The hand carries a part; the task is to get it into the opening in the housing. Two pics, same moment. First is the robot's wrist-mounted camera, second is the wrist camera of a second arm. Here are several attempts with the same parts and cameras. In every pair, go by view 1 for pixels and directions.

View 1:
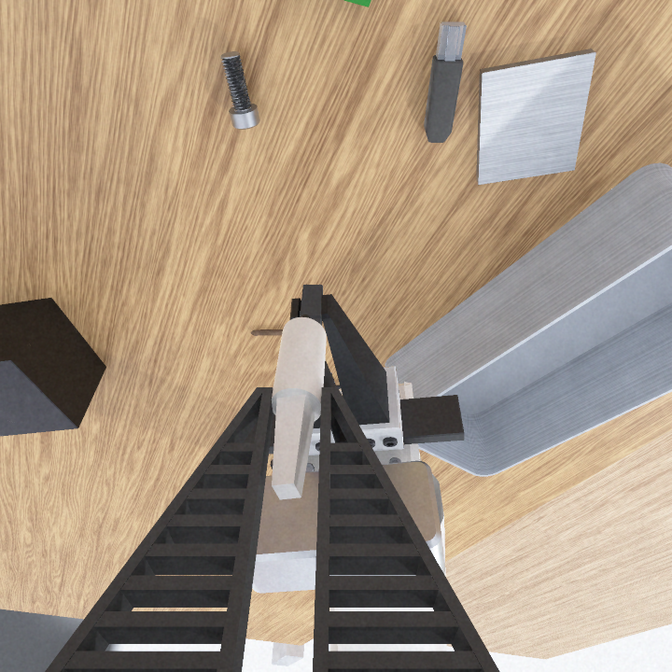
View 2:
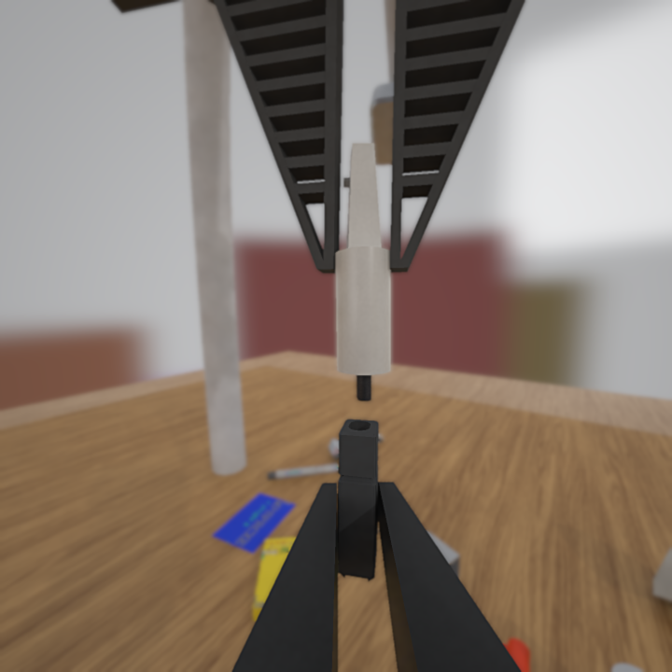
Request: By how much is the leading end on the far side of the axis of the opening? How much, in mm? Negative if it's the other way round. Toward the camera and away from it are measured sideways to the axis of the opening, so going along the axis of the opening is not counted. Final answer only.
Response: -9.8
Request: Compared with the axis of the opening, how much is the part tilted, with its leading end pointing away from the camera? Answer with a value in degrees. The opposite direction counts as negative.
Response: -1
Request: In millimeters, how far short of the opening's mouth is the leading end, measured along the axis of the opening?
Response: 2.0 mm

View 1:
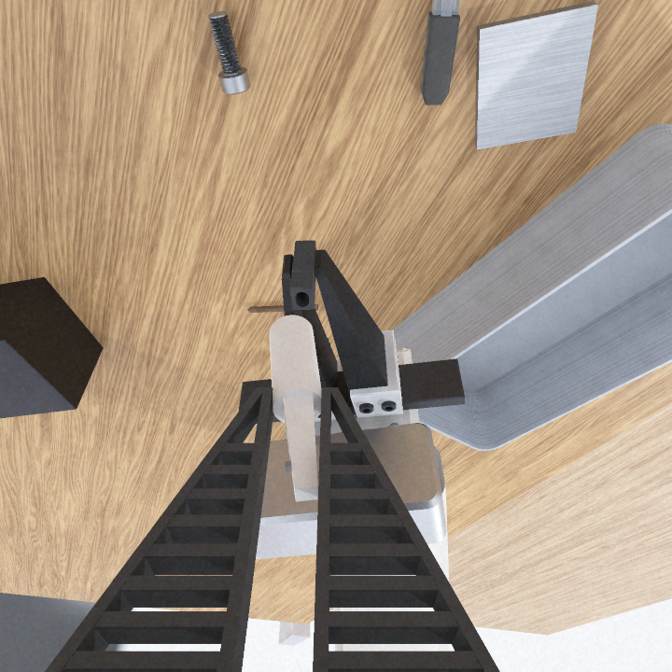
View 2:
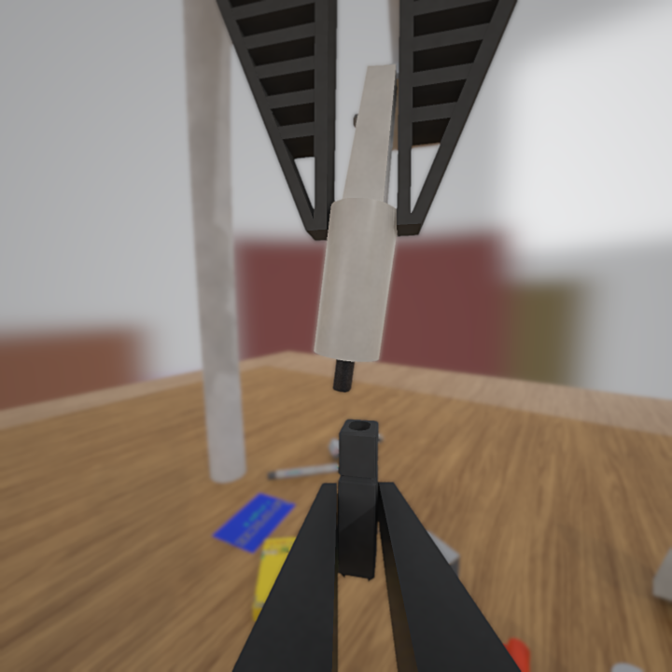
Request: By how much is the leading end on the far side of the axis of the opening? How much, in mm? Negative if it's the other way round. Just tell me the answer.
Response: 1.2
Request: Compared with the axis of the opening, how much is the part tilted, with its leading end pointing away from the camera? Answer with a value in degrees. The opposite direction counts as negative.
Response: -1
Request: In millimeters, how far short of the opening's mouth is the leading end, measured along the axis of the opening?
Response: 6.1 mm

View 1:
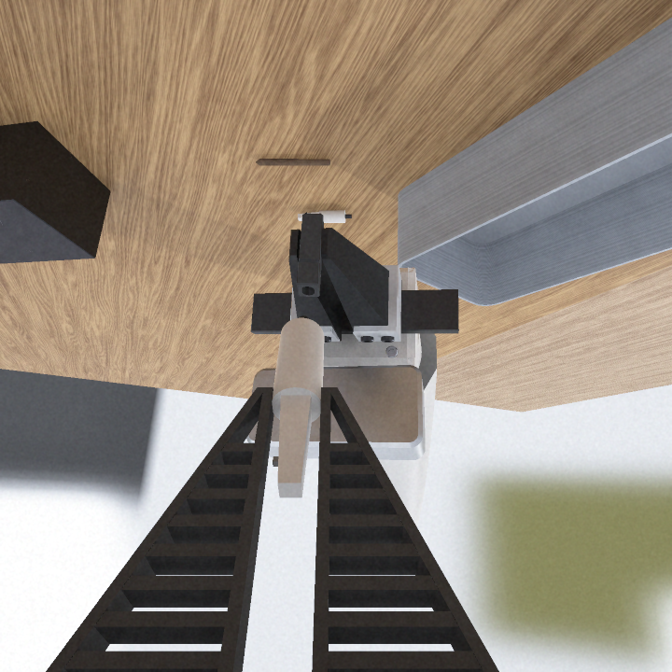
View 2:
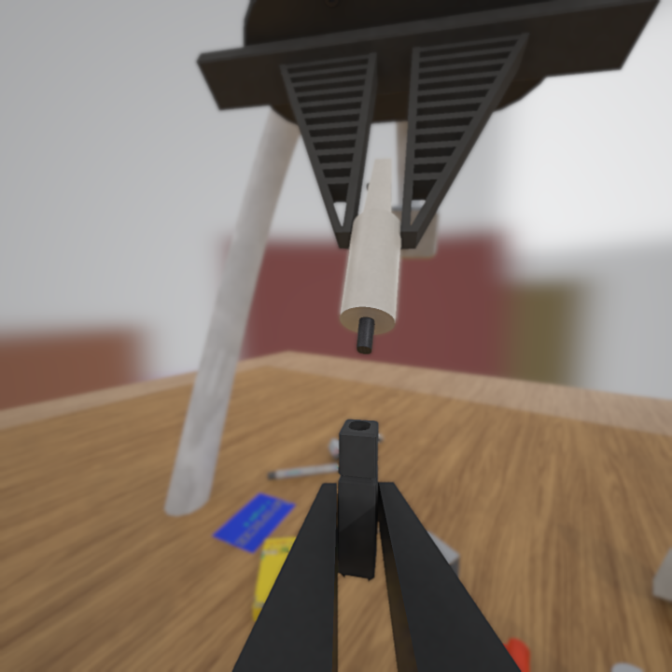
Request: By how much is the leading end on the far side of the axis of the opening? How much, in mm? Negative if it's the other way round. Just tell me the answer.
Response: -5.5
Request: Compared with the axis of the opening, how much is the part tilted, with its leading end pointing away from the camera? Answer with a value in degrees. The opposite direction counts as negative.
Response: 26
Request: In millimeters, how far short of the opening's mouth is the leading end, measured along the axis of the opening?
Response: 12.0 mm
